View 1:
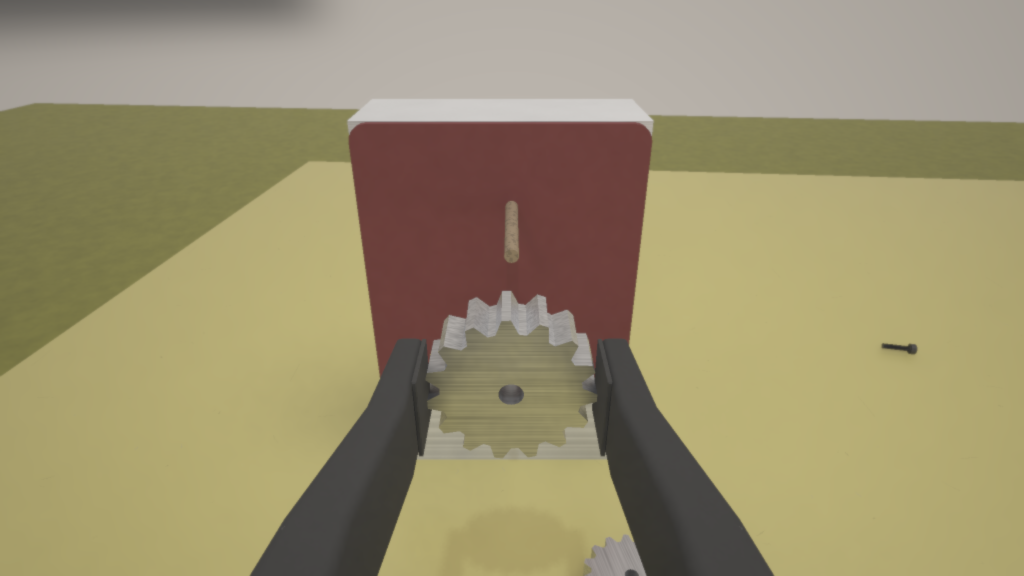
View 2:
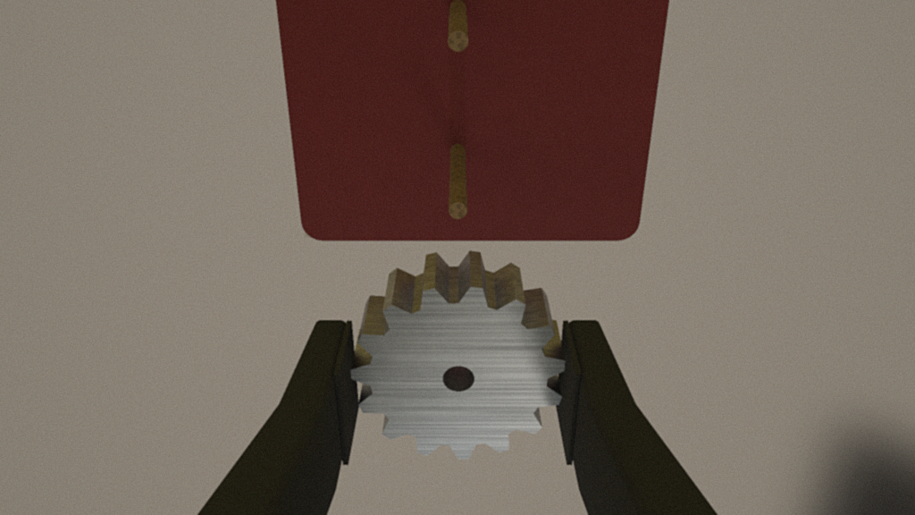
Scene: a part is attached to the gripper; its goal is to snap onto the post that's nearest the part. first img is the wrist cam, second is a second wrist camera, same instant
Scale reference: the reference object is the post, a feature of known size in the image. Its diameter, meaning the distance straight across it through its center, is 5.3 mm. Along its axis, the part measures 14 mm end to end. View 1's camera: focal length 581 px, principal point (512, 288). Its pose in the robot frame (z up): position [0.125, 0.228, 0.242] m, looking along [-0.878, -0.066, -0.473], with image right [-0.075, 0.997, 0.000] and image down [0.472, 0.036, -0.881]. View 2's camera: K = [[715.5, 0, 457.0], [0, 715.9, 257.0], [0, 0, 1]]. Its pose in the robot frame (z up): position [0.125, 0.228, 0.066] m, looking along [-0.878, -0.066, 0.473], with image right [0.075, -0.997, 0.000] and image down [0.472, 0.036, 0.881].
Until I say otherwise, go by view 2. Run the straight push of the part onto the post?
Yes. It's lined up and straight, so slide it straight on.
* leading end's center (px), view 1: (511, 360)
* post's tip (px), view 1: (511, 256)
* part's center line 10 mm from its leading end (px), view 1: (511, 384)
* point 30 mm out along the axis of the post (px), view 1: (511, 296)
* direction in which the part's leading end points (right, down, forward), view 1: [0.00, -0.47, 0.88]
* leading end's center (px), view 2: (458, 337)
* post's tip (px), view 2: (458, 210)
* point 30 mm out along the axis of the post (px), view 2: (458, 259)
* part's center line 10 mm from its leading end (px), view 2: (458, 366)
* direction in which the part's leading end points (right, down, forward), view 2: [0.00, -0.47, 0.88]
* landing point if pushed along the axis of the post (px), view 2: (458, 210)
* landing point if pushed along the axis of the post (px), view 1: (511, 256)
